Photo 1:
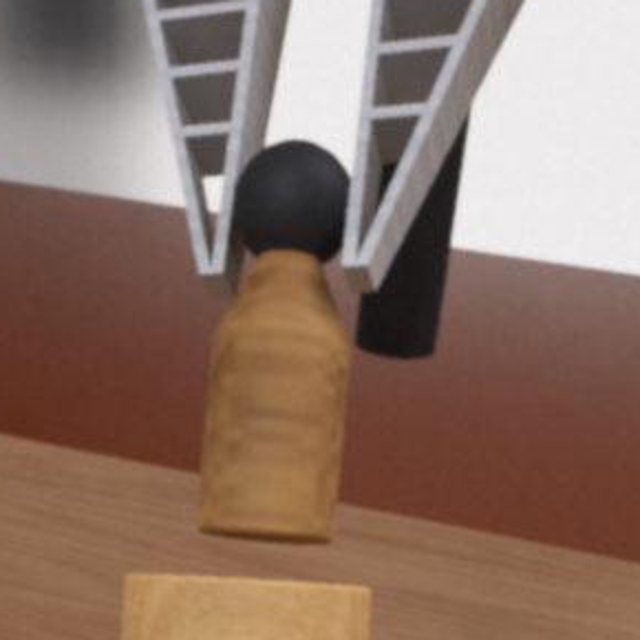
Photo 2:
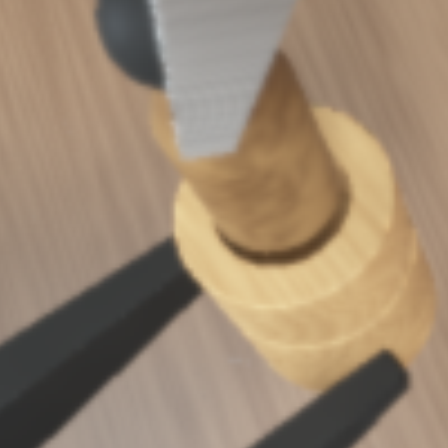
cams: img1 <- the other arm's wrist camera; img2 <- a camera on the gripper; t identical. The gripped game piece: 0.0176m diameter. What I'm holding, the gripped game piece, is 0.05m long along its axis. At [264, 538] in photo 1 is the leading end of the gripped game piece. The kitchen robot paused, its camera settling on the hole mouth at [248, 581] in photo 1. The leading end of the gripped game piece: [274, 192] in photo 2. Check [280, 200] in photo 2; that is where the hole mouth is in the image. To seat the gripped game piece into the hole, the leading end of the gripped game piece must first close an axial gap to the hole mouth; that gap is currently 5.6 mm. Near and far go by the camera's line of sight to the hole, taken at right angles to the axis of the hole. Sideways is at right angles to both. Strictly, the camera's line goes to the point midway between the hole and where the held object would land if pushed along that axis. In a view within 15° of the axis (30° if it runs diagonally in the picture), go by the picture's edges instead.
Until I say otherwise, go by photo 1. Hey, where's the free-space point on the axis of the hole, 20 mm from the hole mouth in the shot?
[257, 424]

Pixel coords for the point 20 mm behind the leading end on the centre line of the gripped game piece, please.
[278, 381]

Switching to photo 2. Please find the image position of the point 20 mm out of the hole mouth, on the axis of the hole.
[237, 129]

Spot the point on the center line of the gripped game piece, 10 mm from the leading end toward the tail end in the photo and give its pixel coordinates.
[255, 157]

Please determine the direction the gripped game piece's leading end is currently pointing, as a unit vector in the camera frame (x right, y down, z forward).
[0.31, 0.44, 0.84]

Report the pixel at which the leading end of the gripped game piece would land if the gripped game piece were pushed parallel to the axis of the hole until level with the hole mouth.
[285, 210]

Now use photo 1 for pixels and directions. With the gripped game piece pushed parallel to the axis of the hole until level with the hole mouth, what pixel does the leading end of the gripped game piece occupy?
[261, 582]

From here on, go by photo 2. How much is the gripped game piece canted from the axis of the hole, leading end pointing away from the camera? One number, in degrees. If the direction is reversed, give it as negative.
2.0

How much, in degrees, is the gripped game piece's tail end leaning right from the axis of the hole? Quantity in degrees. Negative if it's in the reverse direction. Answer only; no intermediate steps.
0.7

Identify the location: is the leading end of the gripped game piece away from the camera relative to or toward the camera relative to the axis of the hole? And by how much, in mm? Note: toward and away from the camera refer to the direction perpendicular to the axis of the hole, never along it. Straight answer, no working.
1.7 mm toward

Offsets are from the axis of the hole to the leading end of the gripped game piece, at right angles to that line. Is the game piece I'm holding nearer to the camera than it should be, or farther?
It's nearer than it should be.
